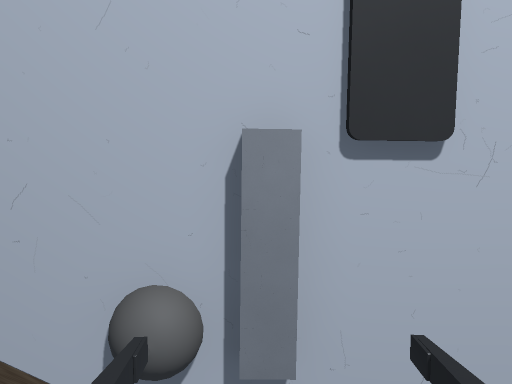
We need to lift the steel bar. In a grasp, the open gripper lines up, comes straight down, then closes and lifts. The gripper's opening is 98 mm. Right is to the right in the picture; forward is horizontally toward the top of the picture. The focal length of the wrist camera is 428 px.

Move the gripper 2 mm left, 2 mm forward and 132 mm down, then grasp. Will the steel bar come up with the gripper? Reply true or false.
false

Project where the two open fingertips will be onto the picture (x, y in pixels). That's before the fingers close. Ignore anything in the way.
(192, 256) and (336, 255)

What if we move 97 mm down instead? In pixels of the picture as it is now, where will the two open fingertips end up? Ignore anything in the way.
(187, 274) and (350, 273)

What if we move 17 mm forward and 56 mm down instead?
(174, 264) and (369, 263)

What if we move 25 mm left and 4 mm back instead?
(82, 360) and (344, 358)

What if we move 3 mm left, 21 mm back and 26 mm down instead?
(157, 367) and (380, 365)
